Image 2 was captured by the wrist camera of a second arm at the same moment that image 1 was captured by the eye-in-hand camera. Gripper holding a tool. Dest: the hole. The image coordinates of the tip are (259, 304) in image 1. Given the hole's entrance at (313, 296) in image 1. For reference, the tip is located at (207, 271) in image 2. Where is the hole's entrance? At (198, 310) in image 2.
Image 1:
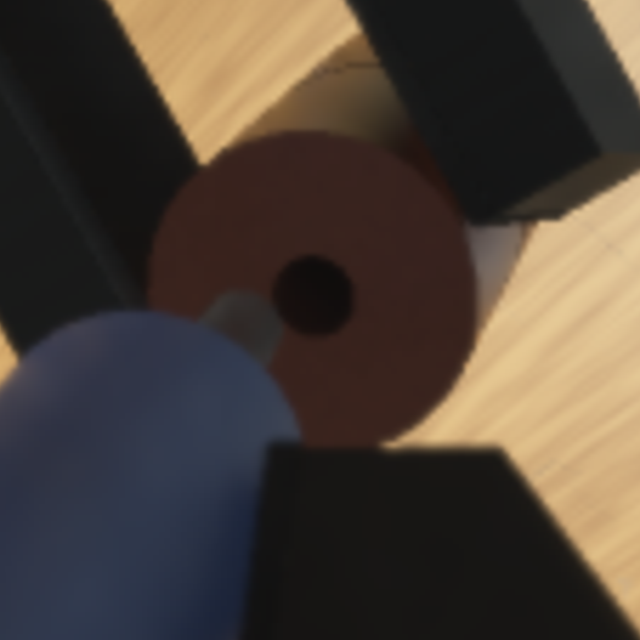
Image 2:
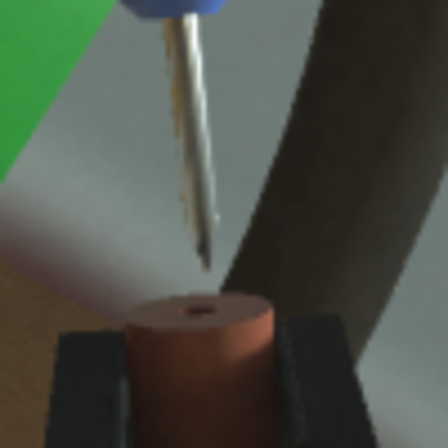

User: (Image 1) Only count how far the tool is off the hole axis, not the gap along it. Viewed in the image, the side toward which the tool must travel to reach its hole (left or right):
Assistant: Right

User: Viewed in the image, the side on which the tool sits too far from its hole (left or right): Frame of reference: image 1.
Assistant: Left

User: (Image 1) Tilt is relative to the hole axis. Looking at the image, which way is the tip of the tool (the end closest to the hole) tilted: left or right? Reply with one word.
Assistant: left

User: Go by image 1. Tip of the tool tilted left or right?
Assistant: Left

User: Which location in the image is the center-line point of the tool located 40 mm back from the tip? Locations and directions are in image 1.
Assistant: (81, 561)

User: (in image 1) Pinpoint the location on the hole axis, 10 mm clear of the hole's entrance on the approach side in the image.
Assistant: (275, 347)

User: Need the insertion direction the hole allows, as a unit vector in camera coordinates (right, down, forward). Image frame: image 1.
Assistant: [0.04, -0.34, 0.94]

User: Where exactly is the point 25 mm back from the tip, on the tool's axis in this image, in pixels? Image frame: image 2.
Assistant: (180, 29)

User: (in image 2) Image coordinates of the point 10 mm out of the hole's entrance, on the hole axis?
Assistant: (192, 216)

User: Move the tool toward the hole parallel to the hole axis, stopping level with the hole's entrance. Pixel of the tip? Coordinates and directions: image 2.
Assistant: (209, 312)

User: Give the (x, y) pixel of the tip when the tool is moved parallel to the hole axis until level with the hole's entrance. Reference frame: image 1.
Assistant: (277, 283)

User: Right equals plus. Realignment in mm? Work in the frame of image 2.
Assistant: -1 mm

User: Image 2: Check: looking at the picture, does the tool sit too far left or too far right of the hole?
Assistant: Too far right
